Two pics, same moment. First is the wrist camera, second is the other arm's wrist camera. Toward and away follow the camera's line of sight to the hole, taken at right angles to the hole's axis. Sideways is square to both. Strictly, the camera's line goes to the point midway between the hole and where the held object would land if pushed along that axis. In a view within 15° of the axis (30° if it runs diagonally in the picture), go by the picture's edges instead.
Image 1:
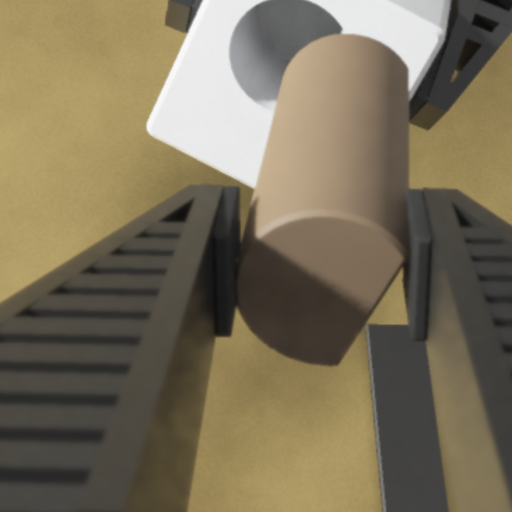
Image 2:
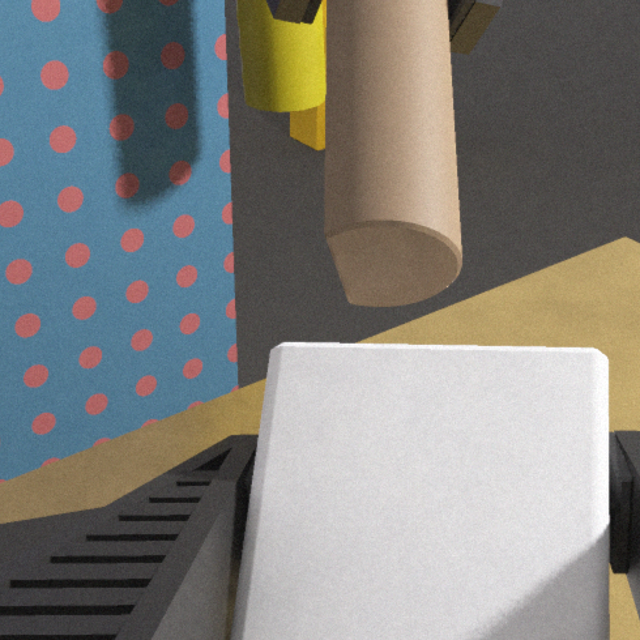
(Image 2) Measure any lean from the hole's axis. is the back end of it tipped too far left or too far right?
left
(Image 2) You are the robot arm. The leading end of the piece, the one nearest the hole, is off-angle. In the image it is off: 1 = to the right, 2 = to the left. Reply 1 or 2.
1
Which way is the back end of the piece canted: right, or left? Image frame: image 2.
It's canted left.
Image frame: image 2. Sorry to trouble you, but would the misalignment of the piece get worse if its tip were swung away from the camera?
No
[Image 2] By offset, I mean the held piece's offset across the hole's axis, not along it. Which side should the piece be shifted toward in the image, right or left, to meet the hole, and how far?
Right, 12.6 mm
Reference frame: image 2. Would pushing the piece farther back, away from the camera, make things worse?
No
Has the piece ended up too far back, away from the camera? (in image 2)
No
